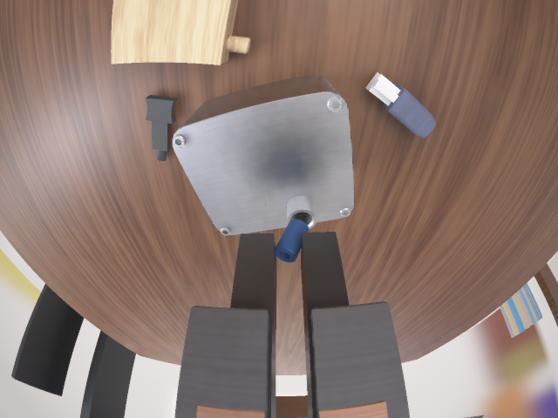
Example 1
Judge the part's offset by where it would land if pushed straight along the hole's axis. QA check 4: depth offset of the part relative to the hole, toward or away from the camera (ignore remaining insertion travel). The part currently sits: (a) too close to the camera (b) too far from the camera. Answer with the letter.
a
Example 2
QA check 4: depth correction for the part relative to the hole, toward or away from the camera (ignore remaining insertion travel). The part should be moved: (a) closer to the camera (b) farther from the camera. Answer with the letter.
b
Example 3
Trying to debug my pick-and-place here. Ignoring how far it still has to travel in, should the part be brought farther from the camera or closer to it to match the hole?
Farther
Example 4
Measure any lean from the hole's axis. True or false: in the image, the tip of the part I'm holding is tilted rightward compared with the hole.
True
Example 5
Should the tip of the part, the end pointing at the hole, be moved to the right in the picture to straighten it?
No
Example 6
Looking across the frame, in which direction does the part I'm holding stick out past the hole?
To the left.
